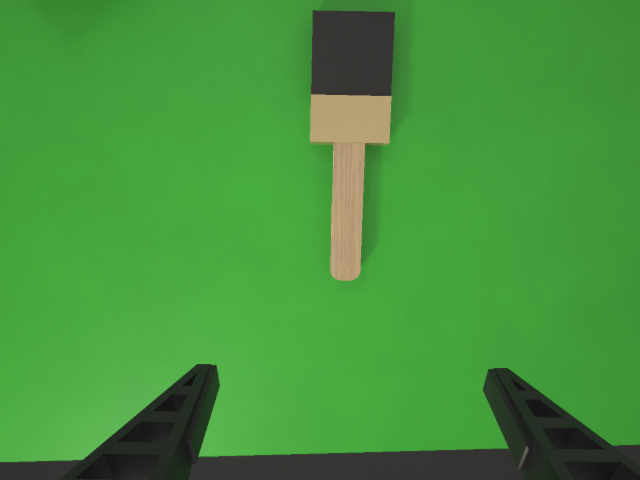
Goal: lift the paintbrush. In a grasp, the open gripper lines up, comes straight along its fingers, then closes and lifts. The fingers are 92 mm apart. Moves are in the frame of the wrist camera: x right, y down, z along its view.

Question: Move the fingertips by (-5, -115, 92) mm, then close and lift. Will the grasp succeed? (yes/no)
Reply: yes

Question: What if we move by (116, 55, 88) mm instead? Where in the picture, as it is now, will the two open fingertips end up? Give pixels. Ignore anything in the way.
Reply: (460, 416) and (621, 419)

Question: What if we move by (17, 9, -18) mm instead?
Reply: (258, 424) and (567, 429)

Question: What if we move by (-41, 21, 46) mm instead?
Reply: (157, 384) and (354, 387)

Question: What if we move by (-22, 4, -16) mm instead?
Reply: (132, 407) and (435, 412)

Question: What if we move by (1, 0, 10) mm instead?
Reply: (228, 365) and (475, 368)

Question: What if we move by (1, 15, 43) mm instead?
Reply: (246, 375) and (447, 378)

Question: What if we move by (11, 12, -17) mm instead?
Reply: (238, 435) and (544, 440)
